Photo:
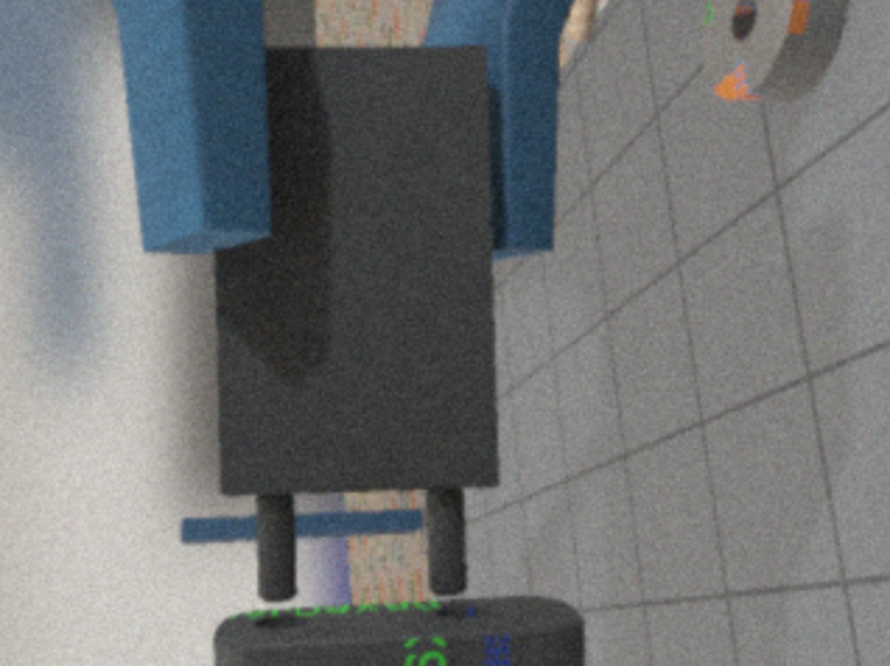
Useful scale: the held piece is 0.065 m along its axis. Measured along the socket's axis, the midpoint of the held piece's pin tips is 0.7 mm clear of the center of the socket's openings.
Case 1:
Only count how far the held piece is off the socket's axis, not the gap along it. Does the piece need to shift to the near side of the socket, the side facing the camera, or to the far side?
near

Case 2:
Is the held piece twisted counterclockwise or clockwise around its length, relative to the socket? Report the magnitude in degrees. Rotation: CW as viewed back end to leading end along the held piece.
Clockwise, 1 degree

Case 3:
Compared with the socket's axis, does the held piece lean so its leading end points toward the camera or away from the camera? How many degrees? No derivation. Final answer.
Toward, 4 degrees

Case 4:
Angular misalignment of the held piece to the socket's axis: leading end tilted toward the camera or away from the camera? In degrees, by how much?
Toward, 4 degrees

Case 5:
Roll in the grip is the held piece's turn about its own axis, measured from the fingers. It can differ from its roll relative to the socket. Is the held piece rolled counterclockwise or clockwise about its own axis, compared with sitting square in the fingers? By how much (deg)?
Clockwise, 29 degrees
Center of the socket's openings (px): (371, 617)
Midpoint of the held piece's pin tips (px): (363, 596)
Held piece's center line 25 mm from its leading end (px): (357, 387)
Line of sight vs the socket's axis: 76 degrees
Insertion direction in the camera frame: [0.03, 1.00, 0.04]
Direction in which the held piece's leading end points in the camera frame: [0.03, 1.00, -0.02]
